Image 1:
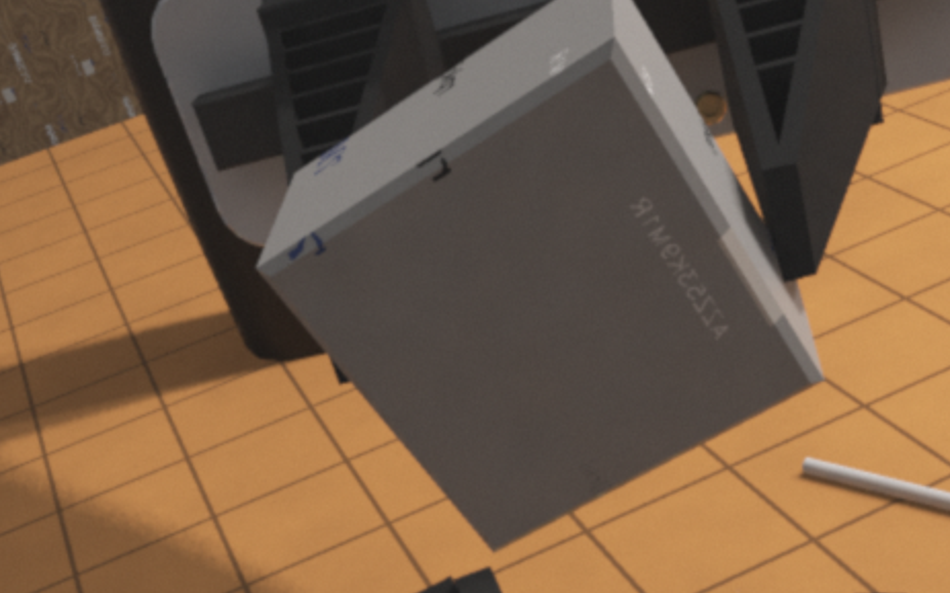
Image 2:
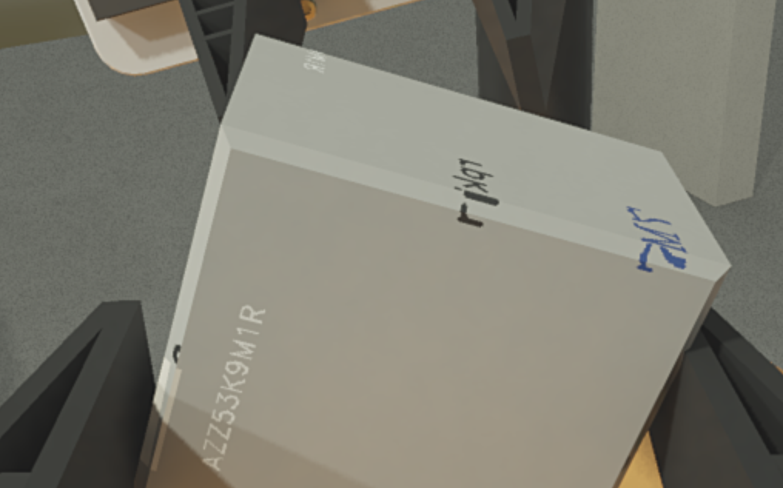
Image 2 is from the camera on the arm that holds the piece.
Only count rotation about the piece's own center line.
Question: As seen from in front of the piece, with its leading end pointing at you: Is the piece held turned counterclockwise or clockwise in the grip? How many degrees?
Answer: 18.2° counterclockwise
